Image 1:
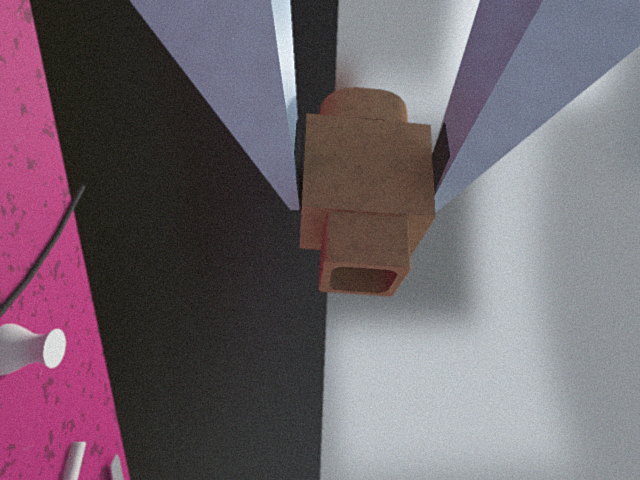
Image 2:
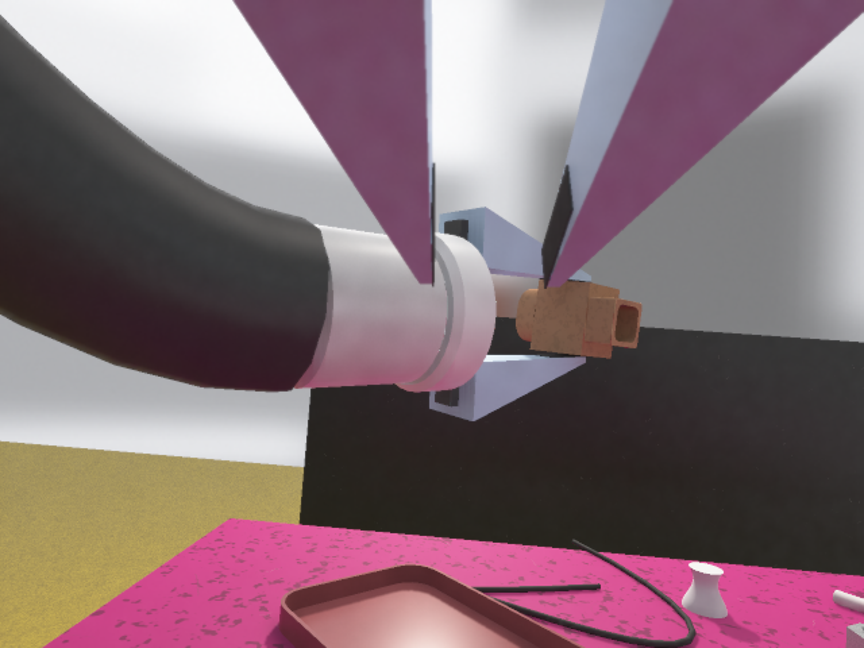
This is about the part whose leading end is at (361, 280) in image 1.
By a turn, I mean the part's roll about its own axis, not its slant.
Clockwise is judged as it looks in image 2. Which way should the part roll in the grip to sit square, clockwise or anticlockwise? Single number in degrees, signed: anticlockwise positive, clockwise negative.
+4

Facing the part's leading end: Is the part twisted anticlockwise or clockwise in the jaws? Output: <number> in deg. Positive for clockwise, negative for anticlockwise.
+4

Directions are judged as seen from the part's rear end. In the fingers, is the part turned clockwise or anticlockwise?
anticlockwise
